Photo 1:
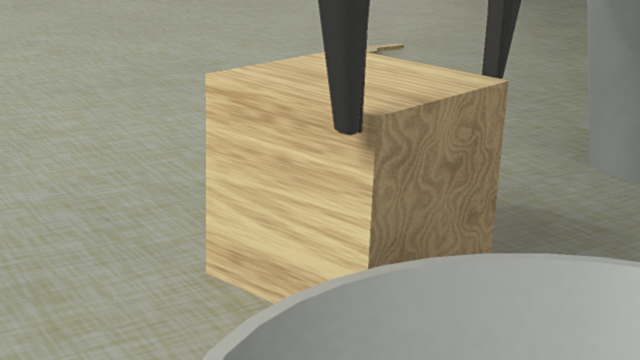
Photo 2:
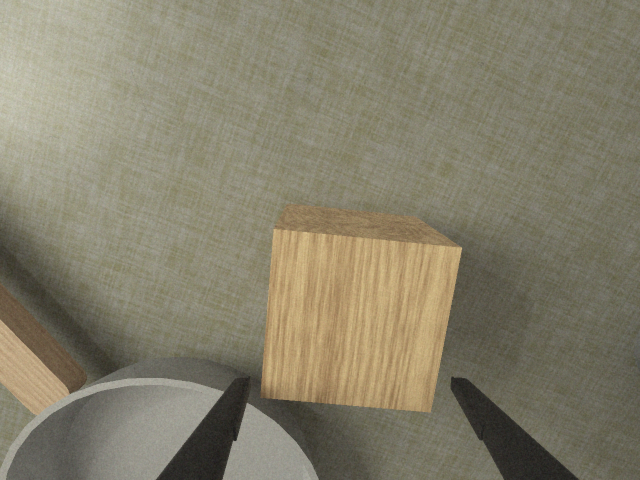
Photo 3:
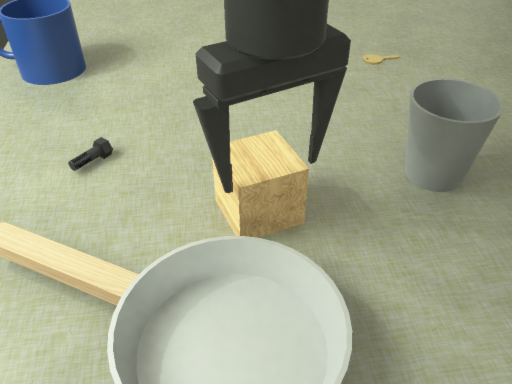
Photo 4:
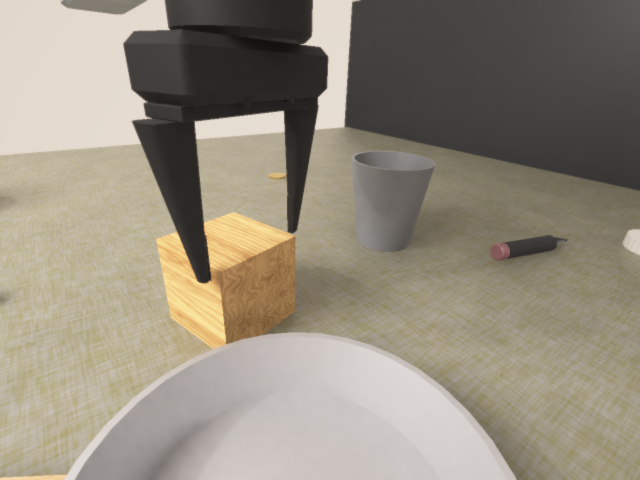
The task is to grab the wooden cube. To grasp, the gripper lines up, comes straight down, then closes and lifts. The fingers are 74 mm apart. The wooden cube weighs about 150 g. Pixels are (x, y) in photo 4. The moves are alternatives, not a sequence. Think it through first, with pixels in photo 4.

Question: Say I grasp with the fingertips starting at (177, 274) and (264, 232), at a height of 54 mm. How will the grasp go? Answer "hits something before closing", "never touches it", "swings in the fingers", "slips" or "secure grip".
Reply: Way in: clear.
The fingers overlap it by 9 mm from their tips.
Width at the pads: 62 mm
Once gripped, the pads press on it head-on.
Weight: about 150 g
Center of mass: (231, 278), 0 mm horizontally from the middle of where it's gripped
The pads can hold that.
Answer: secure grip

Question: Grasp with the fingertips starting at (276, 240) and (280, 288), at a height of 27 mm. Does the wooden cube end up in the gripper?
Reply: Way in: a finger hits the wooden cube at (275, 243).
Answer: No.

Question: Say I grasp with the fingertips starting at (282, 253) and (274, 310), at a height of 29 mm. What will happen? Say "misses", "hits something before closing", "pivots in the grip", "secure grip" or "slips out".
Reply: Way in: clear.
The fingers overlap it by 33 mm from their tips.
They meet a corner or a slope.
That's too steep for friction to hold.
Answer: slips out

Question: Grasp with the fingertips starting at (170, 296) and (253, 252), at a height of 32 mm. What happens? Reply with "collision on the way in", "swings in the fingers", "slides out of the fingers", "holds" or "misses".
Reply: Way in: clear.
The fingers overlap it by 31 mm from their tips.
Width at the pads: 62 mm
Once gripped, the pads press on it head-on.
Weight: about 150 g
Center of mass: (231, 278), 13 mm horizontally from the middle of where it's gripped
The pads can hold that.
Answer: holds

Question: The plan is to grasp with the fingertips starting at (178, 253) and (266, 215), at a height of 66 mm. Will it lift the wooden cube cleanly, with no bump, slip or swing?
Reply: Way in: clear.
Between the pads: nothing. They close 3 mm short of it.
Answer: No
